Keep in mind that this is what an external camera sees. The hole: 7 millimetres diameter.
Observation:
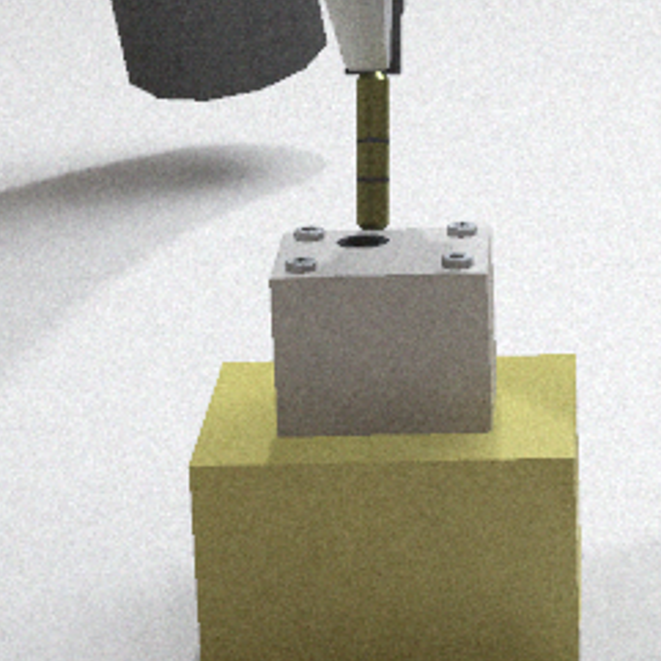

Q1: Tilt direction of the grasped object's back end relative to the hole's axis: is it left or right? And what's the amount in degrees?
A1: Right, 3°
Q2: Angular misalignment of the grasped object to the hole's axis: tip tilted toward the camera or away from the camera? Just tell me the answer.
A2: Toward
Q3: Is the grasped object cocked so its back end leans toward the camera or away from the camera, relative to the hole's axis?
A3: Away
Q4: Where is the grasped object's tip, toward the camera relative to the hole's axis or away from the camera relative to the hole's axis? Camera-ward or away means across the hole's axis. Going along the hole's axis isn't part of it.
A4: Away
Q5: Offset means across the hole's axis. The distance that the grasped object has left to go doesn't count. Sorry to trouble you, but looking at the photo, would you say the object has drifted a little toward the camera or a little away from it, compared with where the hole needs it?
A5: away
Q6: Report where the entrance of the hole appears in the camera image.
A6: (362, 241)
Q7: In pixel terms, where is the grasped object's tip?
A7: (372, 229)
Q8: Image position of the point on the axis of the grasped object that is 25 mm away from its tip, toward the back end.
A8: (373, 99)
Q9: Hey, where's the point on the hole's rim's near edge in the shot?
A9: (363, 246)
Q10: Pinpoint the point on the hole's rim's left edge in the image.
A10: (344, 242)
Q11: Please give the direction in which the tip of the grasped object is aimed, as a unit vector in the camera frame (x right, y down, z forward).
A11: [0.00, 1.00, -0.02]
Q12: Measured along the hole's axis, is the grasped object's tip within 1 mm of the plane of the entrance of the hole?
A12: Yes
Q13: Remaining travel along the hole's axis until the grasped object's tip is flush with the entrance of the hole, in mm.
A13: 0.8 mm
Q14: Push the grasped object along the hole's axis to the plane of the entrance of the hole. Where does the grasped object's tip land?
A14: (373, 233)
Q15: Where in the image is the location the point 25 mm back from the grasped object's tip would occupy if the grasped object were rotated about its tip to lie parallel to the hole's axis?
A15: (366, 103)
